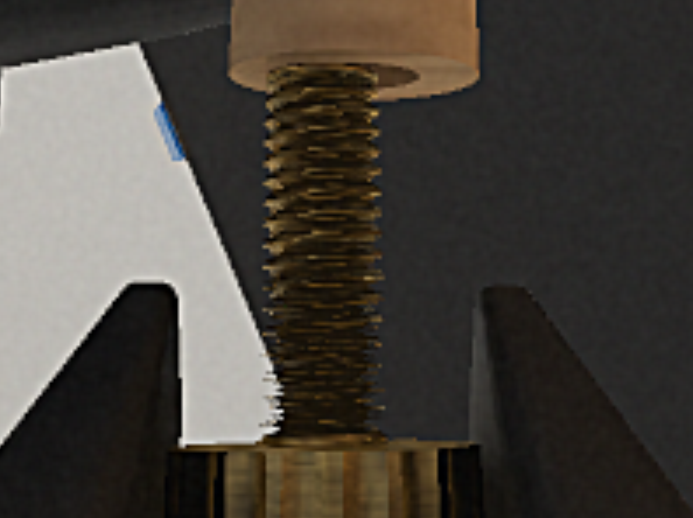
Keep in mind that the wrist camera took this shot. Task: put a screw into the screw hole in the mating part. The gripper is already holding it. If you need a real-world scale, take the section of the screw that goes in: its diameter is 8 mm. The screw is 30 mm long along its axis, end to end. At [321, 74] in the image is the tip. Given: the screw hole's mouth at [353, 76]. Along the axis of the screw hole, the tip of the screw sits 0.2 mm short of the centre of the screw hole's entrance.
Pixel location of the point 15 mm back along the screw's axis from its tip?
[323, 313]

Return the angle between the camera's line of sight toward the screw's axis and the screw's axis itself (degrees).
78

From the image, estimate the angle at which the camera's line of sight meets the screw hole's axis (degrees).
79

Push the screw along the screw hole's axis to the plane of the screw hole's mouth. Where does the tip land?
[321, 70]

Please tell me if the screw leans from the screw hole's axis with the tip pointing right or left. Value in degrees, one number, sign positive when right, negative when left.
-1

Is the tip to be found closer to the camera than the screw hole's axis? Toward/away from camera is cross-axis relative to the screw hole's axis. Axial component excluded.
yes

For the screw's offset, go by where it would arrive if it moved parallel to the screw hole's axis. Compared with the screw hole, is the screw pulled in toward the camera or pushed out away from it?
Pulled in

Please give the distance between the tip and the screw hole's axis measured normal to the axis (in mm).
3
